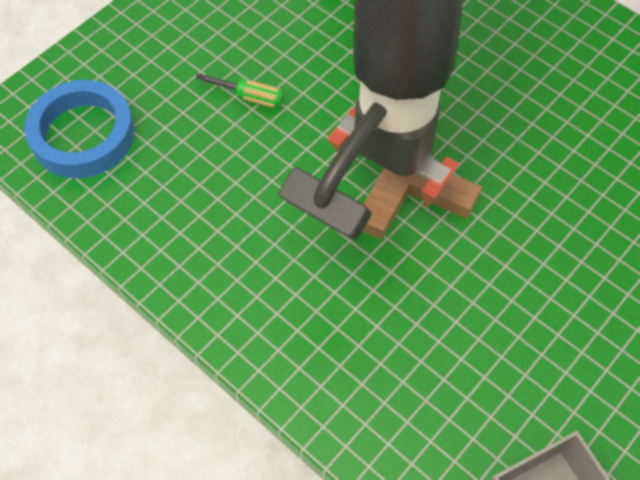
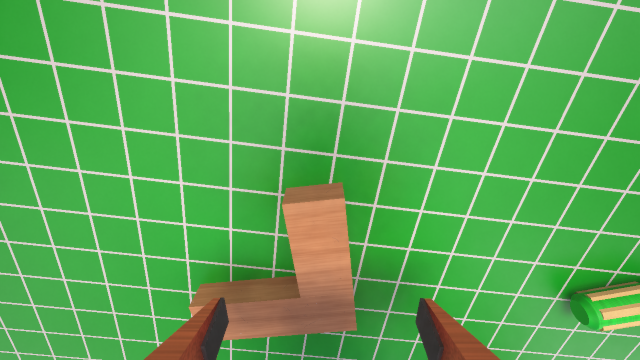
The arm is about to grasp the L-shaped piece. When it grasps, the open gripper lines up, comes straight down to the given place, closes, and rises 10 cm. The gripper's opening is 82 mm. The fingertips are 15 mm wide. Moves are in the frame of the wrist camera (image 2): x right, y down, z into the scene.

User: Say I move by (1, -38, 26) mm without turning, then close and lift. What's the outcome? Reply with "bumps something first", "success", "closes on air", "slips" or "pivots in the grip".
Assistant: success

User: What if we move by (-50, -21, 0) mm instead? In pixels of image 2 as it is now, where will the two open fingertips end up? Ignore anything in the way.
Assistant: (111, 260) and (301, 261)

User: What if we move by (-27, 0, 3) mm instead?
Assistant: (169, 306) and (354, 306)
